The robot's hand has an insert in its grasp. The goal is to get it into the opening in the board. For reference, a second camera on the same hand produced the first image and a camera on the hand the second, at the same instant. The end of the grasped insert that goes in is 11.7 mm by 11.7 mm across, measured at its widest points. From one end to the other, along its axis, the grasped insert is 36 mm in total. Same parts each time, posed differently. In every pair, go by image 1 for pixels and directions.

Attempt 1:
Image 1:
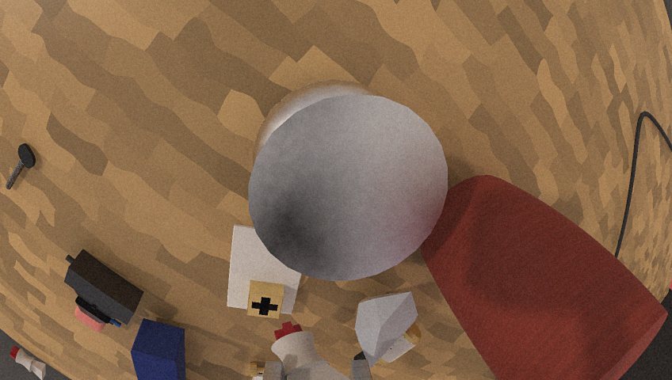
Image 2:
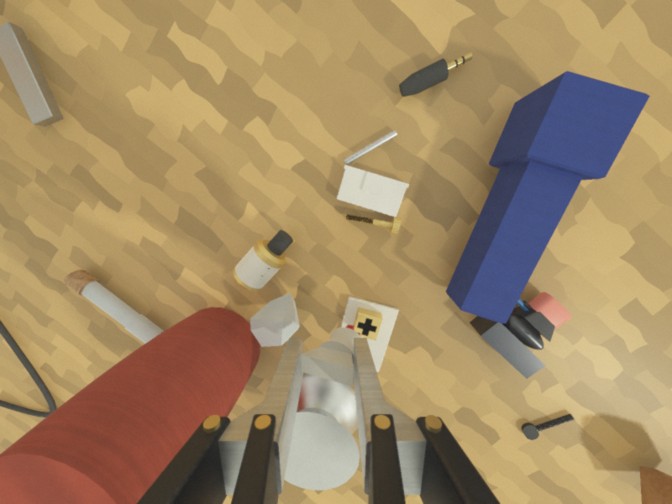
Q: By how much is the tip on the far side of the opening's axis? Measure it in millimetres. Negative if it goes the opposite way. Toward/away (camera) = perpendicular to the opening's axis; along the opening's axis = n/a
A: 1.6
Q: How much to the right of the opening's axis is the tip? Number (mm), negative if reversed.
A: 9.8
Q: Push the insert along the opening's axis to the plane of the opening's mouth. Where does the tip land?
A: (285, 309)

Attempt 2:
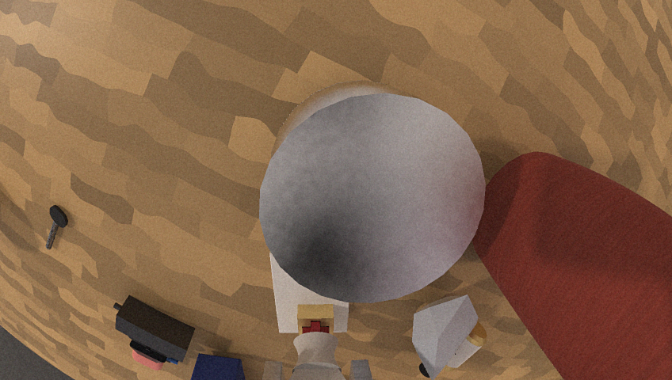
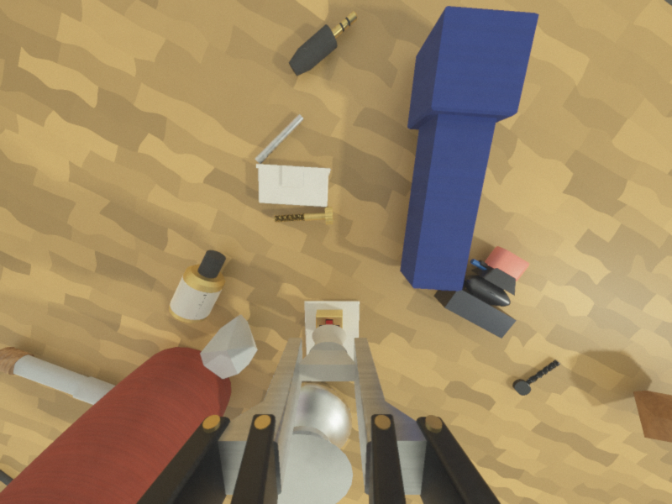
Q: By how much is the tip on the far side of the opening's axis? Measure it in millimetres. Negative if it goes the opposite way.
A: -0.1
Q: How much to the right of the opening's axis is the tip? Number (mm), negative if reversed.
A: -0.1
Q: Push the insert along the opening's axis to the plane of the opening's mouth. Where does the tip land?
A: (315, 329)

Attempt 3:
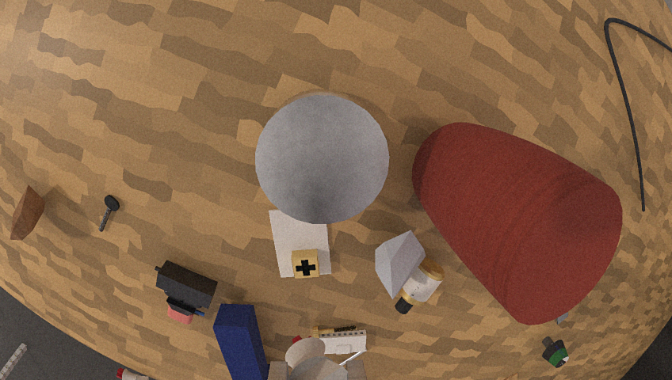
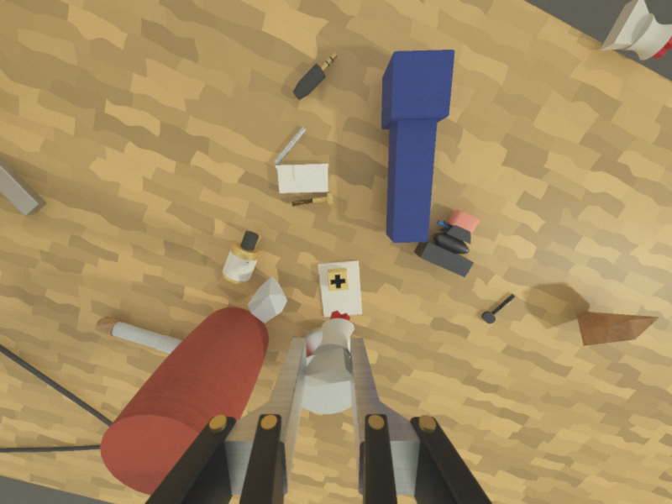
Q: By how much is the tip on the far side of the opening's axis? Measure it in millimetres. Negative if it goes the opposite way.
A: 2.8
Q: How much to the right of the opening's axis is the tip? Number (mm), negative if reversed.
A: -0.5
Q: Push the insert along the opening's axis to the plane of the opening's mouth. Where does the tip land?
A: (304, 271)
